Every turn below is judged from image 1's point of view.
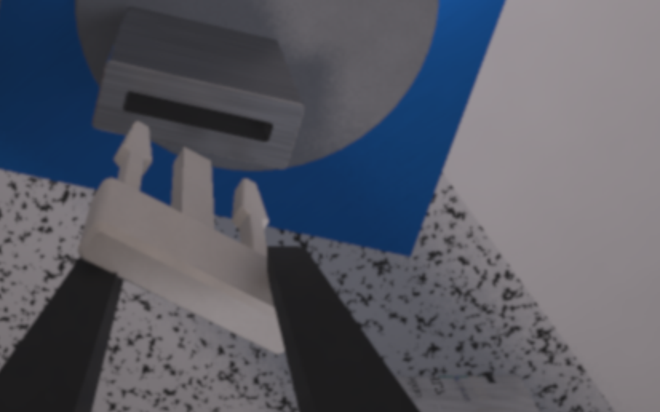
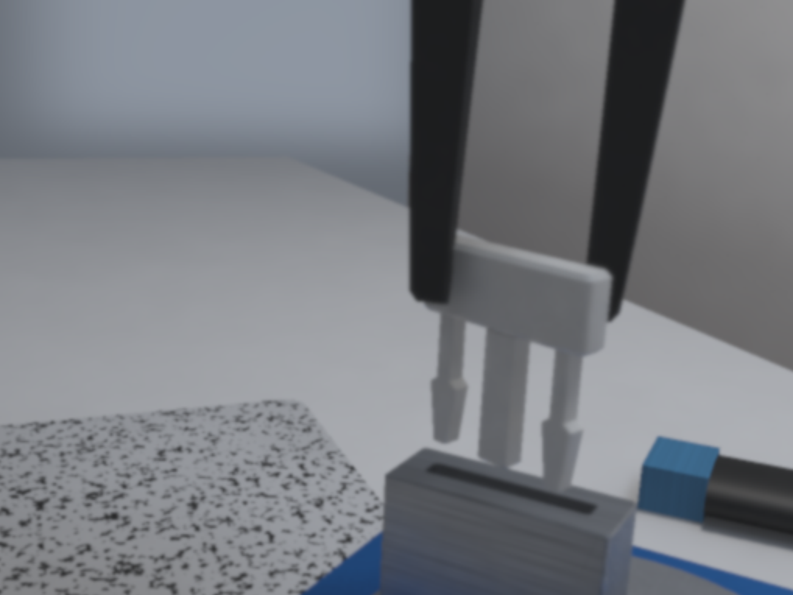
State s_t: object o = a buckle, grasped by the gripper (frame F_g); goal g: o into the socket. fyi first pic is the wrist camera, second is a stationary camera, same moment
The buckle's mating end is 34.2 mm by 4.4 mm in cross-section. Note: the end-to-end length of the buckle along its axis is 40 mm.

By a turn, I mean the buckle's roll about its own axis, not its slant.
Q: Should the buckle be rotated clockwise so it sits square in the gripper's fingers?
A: No
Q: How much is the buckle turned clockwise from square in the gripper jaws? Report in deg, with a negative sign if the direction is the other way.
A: 30
